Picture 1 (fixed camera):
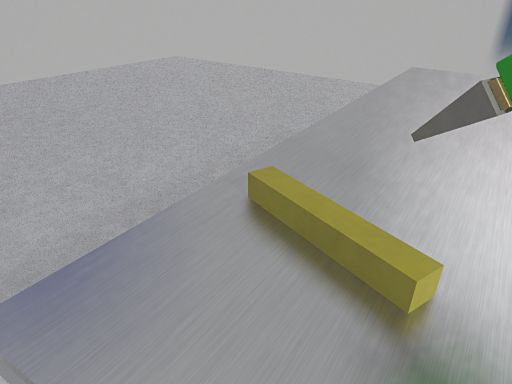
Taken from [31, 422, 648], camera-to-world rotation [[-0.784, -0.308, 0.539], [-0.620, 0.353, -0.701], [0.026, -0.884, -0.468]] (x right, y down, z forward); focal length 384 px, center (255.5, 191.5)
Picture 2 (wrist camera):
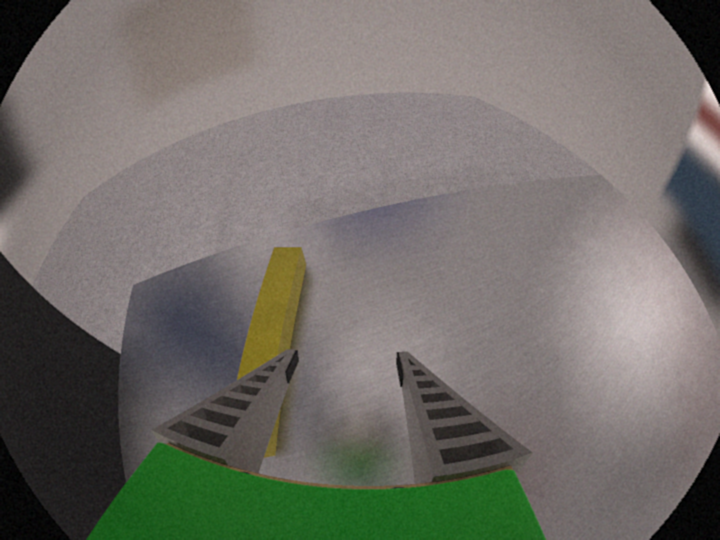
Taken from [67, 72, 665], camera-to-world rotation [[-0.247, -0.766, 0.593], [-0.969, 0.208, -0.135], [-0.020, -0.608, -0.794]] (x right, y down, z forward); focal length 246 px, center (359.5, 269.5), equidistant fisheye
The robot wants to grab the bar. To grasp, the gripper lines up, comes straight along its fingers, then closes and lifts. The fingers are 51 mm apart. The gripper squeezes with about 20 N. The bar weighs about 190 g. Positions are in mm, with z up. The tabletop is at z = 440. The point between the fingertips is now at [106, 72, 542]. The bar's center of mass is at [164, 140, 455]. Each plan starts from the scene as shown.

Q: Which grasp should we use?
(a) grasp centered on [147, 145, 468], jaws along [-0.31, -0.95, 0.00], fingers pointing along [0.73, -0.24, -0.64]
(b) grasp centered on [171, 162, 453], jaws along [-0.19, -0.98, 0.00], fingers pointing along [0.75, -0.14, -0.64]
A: (a)

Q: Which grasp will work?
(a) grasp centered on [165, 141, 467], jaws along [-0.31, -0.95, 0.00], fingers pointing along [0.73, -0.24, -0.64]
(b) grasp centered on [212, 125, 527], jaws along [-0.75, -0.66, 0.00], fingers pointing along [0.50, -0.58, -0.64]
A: (a)

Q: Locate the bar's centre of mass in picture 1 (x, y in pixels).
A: [325, 223]
